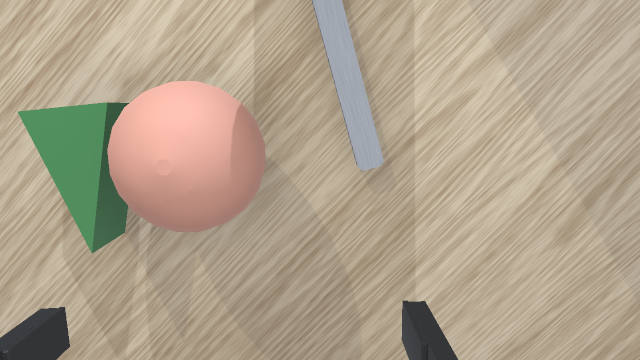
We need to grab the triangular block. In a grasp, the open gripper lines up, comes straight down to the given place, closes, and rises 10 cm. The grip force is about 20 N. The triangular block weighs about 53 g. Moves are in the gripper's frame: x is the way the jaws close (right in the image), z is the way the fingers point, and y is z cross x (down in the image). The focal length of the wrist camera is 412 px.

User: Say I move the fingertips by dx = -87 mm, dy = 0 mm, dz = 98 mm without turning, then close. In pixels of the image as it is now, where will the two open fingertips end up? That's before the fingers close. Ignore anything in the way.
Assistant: (16, 238) and (210, 235)

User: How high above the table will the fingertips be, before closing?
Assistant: 16 mm

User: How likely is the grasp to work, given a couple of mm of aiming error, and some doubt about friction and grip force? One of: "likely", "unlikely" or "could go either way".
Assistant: likely
